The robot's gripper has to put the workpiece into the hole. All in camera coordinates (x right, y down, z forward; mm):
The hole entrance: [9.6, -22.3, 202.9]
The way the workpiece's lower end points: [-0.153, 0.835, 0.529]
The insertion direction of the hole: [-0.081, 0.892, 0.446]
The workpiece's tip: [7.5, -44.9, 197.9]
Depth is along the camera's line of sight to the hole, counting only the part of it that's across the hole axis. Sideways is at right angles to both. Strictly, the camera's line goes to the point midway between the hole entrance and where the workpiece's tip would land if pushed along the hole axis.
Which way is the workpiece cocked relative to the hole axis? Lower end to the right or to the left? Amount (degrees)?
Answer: 5 deg left
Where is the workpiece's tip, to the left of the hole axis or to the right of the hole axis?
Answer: Left
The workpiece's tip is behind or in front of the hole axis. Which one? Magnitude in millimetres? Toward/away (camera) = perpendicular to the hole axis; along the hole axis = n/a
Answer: 5.4 mm behind
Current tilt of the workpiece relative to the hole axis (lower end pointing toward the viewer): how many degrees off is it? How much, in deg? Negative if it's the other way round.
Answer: -5
